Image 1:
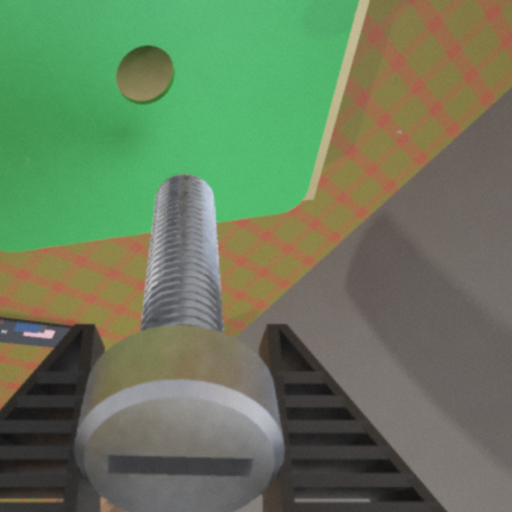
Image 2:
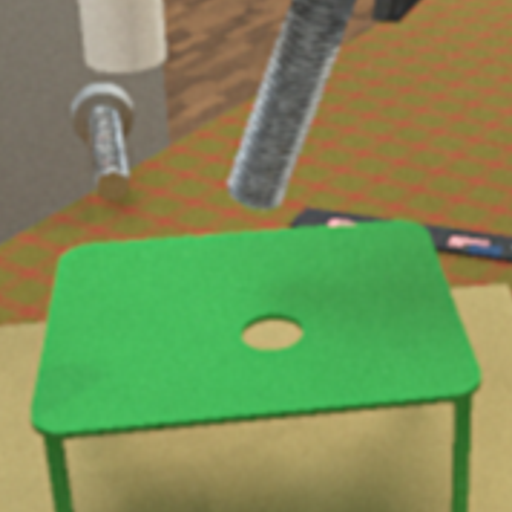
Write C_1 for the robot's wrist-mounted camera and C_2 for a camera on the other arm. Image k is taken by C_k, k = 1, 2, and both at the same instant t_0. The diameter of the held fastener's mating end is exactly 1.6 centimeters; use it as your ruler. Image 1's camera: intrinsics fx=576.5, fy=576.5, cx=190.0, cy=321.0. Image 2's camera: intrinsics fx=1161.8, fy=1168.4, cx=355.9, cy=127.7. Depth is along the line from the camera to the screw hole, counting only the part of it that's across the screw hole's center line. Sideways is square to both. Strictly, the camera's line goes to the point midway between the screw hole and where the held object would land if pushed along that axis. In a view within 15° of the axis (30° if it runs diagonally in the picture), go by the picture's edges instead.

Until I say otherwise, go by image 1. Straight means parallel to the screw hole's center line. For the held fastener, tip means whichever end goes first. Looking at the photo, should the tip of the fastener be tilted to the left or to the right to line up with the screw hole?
To the left.
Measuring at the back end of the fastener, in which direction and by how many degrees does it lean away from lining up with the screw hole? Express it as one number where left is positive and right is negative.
+11°
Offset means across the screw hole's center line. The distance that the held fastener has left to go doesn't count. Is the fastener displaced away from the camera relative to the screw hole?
Yes
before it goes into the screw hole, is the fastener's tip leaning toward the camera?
no
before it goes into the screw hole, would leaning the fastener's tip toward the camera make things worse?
no
